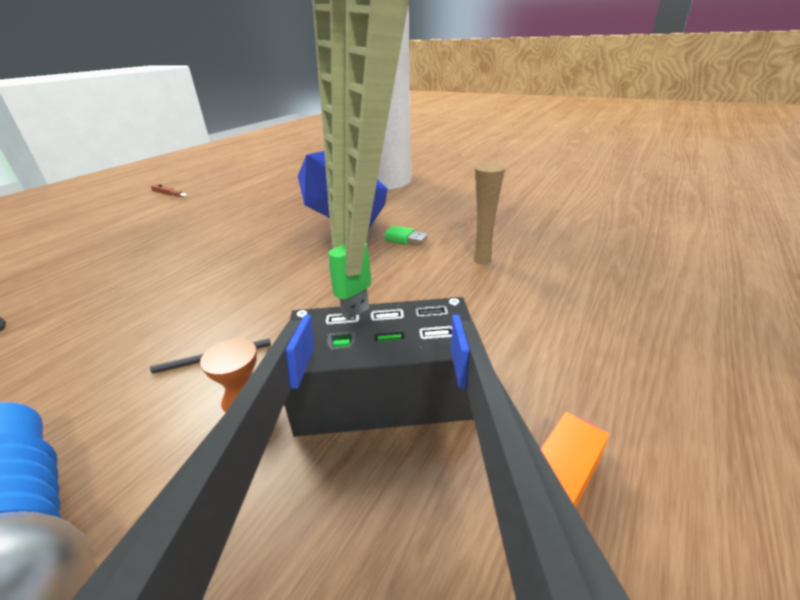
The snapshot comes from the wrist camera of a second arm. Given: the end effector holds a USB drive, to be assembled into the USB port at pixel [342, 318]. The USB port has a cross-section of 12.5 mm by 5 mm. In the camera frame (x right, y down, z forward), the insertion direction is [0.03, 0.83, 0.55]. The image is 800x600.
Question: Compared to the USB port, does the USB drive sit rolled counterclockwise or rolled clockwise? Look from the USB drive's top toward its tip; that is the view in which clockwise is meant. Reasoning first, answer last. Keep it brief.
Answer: Across its tip, its midline runs from (345, 318) to (366, 306)
Matched to the USB port, that would run from (341, 313) to (369, 311)
So it's rolled about 41° counterclockwise
Answer: counterclockwise
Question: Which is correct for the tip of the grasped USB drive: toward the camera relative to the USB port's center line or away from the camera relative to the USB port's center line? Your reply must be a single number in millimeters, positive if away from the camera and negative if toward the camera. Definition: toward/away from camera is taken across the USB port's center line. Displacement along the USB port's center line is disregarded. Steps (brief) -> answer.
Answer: Tip at (355, 312), USB port at (342, 318)
Gap along the axis ≈ 3.6 mm
Pushed straight in, it lands at (356, 319)
Its miss has a component of 3.0 px toward the camera
Scale that way ≈ 1.33 px/mm
Offset = 3.0 / 1.33 = 2.3 mm
Answer: -2.3
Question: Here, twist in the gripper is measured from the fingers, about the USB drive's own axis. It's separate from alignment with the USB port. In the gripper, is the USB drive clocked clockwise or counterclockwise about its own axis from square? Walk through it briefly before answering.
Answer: Across its tip, its midline runs from (345, 318) to (366, 306)
Square in the fingers, that would run from (343, 317) to (368, 308)
So it's rolled about 15° counterclockwise
Answer: counterclockwise
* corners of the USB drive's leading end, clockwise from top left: (341, 316), (362, 304), (369, 308), (348, 321)
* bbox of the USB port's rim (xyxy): [327, 313, 356, 322]
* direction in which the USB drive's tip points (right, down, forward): [0.03, 0.83, 0.55]
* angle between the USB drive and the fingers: 8 degrees
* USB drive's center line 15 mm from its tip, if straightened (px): (352, 283)
